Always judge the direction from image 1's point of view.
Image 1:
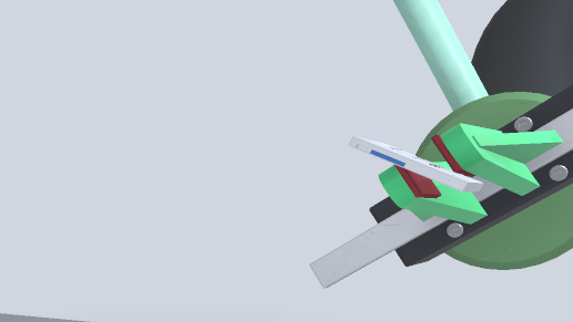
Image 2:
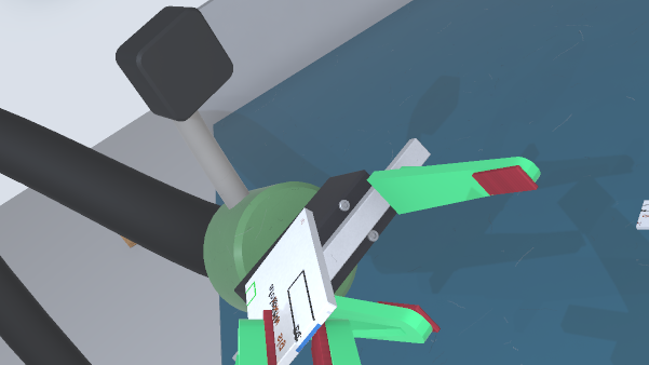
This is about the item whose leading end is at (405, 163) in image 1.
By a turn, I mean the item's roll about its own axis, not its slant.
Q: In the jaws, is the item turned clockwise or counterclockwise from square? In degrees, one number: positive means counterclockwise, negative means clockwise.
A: 32
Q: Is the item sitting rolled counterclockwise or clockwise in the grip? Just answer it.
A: Counterclockwise
